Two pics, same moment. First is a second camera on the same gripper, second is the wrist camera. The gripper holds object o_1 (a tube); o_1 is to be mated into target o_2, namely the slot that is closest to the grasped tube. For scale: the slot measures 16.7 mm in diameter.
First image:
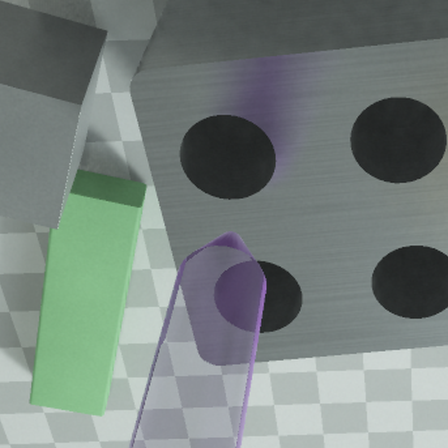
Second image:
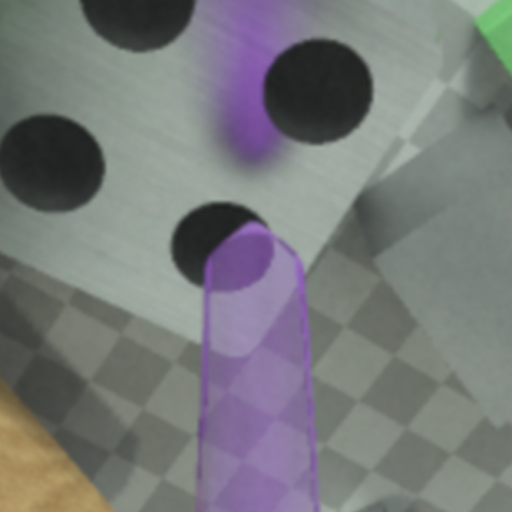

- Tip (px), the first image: (231, 240)
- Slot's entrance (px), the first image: (227, 158)
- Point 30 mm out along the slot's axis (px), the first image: (204, 252)
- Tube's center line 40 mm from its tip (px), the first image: (198, 391)
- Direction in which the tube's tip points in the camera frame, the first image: [-0.01, -0.56, 0.83]
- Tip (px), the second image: (253, 233)
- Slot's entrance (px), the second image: (222, 248)
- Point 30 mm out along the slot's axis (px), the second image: (220, 352)
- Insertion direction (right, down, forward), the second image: [-0.01, -0.65, 0.76]
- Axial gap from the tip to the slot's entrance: 10.9 mm
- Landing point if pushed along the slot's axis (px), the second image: (253, 198)
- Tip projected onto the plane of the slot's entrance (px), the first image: (238, 207)
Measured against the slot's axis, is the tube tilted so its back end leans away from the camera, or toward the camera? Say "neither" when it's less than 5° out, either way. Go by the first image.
neither
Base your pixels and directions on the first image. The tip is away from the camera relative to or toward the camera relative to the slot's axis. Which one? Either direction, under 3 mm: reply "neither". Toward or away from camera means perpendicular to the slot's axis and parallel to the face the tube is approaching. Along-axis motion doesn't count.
Away
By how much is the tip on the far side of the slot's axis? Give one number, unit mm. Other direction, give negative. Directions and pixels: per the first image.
9.4
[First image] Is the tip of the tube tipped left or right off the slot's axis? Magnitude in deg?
0°
